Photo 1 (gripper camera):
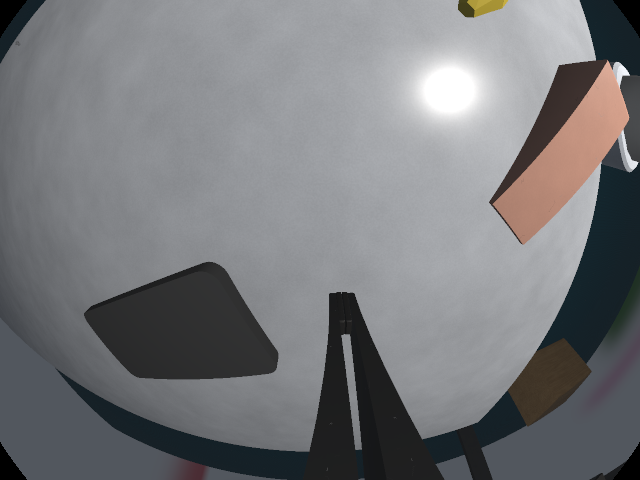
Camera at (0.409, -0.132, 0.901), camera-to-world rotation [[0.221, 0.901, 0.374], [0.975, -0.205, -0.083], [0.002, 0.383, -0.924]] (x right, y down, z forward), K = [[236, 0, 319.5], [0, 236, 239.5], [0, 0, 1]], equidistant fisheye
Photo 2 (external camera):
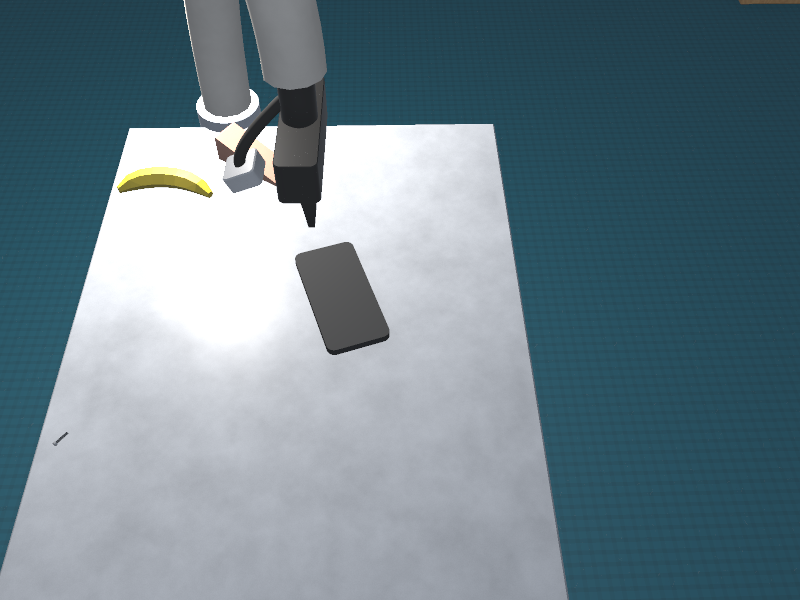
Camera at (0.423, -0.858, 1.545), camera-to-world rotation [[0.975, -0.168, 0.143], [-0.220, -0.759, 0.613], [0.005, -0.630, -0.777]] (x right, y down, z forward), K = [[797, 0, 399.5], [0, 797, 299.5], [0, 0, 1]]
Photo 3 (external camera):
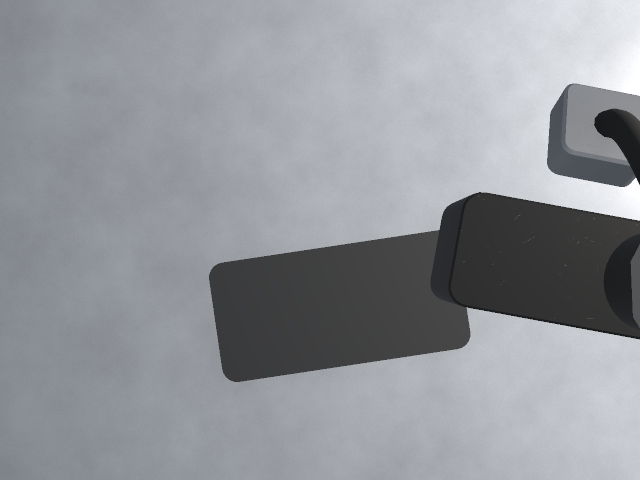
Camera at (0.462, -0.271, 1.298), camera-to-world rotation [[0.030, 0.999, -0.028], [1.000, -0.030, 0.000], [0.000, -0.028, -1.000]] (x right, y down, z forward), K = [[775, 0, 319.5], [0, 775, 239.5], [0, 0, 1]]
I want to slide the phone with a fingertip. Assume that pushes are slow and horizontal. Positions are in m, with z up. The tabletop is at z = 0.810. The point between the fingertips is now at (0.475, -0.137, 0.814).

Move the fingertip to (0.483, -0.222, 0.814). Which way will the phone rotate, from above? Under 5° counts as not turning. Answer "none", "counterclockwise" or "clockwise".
none

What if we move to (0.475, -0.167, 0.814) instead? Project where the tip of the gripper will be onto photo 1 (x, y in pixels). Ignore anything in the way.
(278, 309)
